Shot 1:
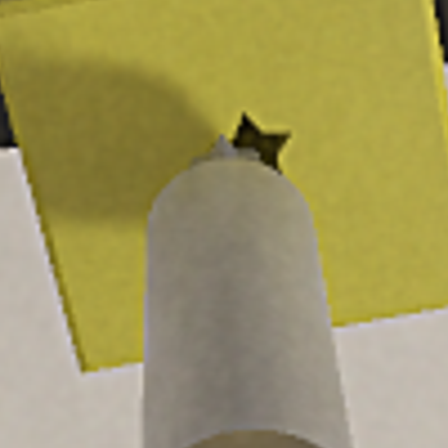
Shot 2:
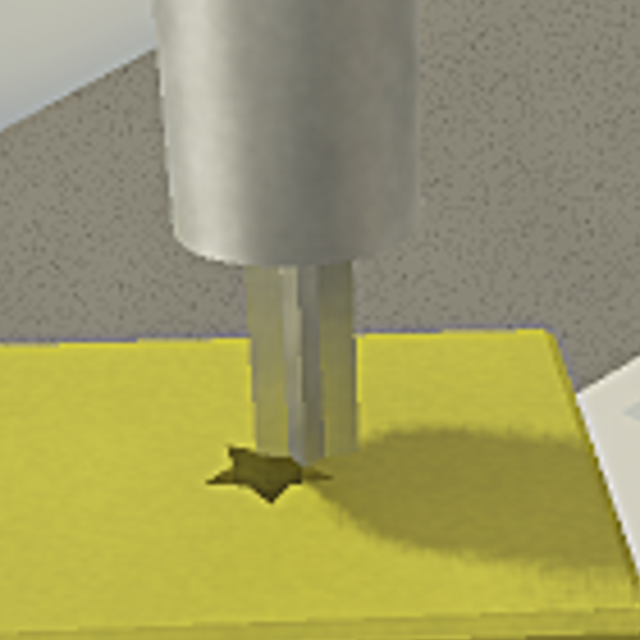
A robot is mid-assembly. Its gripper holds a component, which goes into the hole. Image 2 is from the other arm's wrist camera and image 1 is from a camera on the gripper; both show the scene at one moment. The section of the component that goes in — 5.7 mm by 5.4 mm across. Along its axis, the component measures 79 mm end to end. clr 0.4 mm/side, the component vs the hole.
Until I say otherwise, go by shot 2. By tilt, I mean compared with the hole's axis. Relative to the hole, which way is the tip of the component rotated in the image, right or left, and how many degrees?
Right, 2.3 degrees
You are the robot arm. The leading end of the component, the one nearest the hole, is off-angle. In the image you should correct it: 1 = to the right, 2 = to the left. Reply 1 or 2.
2
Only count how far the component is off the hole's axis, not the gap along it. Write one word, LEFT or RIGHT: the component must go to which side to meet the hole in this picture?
LEFT
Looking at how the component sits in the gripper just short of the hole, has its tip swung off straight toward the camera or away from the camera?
Its tip has swung 5.2° toward the camera.
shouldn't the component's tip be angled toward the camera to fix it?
no
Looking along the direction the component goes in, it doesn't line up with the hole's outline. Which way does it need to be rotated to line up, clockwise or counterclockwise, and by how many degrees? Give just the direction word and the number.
counterclockwise 5.9
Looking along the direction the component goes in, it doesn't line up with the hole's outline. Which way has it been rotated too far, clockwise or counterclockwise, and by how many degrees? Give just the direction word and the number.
clockwise 5.9
